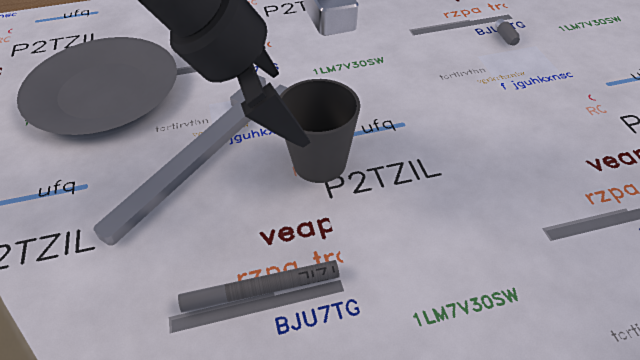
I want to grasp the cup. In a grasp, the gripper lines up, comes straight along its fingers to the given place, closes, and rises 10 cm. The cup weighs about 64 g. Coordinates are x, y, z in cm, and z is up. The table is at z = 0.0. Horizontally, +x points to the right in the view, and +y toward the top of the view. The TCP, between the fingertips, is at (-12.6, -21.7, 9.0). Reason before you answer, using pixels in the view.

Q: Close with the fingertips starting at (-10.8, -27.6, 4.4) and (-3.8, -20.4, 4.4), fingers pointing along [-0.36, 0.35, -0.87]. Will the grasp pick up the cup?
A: Open fingertips: (311, 185) and (380, 131)
Their height above the table: 4.4 cm
Way in: clear.
Between the pads: nothing. They close 0.5 cm to the side of it.
Answer: No
